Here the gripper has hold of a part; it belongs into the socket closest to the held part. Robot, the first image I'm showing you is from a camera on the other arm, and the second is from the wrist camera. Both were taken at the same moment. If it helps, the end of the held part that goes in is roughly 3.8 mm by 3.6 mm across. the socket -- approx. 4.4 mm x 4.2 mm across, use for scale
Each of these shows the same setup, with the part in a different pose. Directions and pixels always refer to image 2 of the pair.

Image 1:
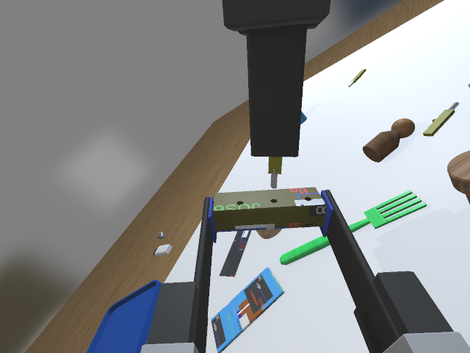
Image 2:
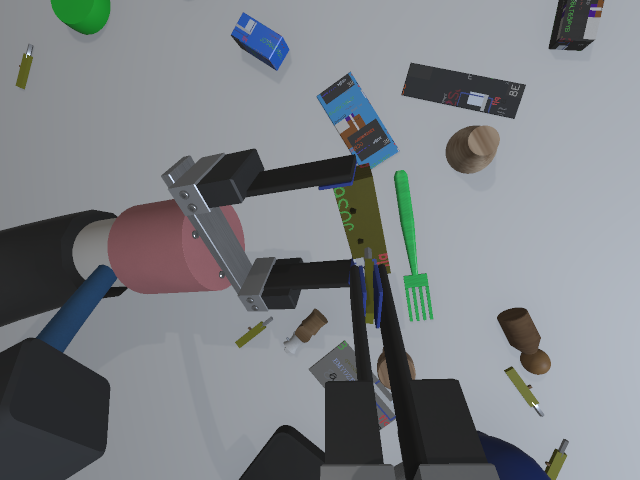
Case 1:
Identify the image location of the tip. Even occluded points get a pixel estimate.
[367, 249]
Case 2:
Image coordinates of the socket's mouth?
[360, 241]

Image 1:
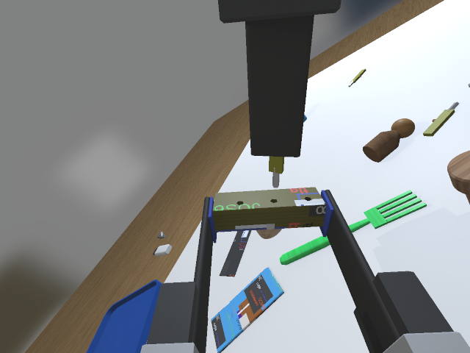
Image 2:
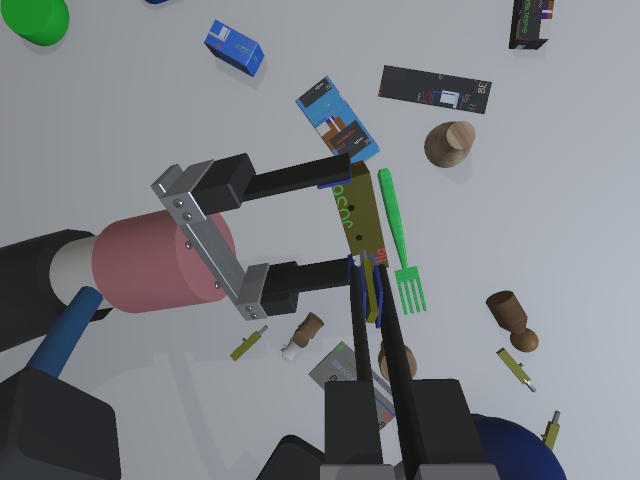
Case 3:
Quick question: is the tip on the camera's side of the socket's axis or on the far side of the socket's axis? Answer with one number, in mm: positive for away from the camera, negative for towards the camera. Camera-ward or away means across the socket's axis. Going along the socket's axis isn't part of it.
0.8
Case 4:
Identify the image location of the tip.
[362, 251]
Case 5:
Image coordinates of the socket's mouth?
[358, 237]

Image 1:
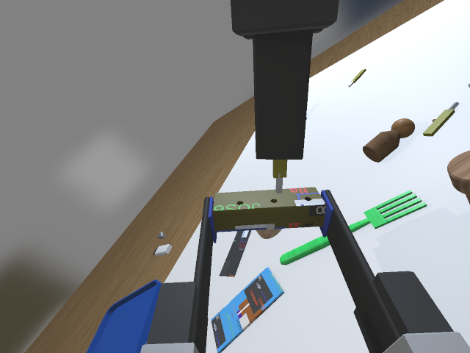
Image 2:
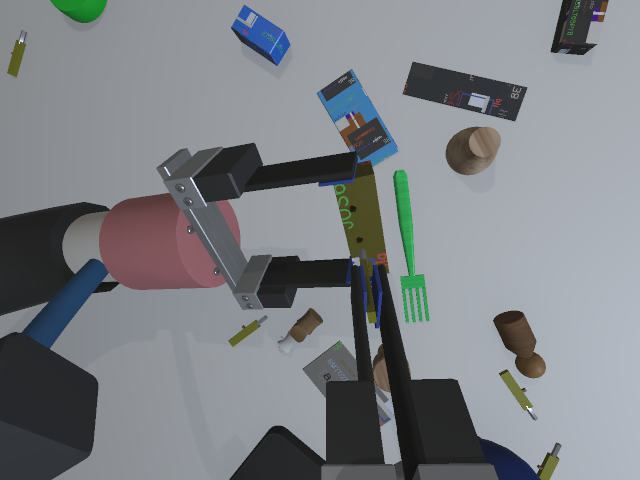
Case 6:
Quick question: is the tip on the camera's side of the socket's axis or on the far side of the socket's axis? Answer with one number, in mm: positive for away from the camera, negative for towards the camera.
3.1
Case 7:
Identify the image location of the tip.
[361, 251]
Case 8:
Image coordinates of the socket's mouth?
[359, 240]

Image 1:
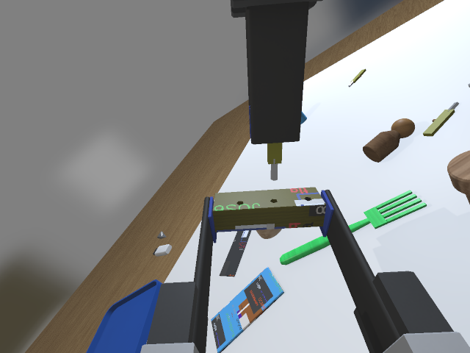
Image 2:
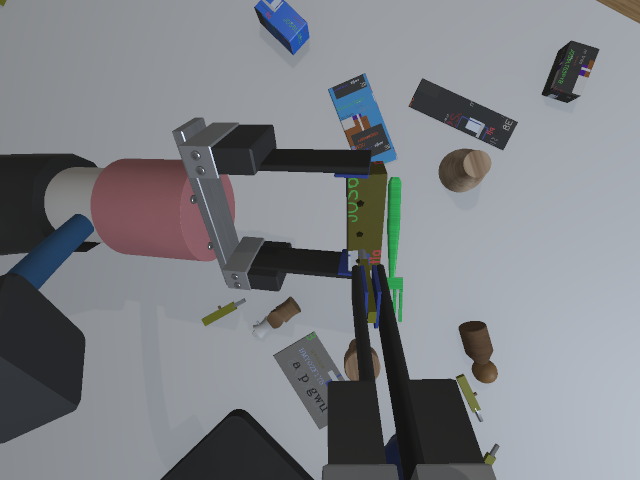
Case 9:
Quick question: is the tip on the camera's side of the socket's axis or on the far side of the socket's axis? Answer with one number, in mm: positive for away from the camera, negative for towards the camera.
0.0
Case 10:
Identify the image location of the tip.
[362, 251]
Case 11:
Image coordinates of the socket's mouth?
[359, 234]
